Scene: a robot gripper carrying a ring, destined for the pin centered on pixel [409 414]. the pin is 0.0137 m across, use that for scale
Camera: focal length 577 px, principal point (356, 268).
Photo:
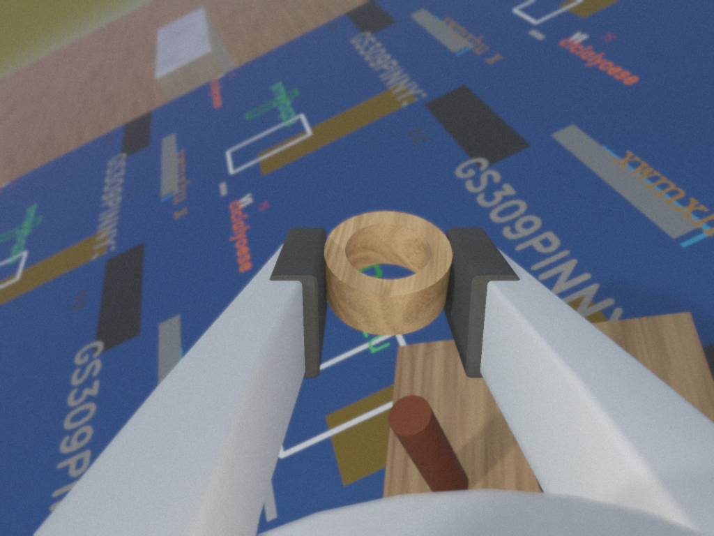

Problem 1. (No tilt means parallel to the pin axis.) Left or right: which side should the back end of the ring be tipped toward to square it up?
Left
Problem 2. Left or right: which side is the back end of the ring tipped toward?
Right
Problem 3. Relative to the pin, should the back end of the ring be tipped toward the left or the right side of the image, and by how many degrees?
Toward the left side, 20 degrees
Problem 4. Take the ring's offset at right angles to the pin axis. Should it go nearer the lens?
Yes
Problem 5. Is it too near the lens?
No
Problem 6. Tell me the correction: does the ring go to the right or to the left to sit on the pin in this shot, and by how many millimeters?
To the left, 11 millimeters
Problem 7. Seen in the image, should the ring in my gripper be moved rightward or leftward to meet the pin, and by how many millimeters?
Leftward, 11 mm
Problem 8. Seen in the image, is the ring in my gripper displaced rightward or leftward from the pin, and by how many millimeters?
Rightward, 11 mm
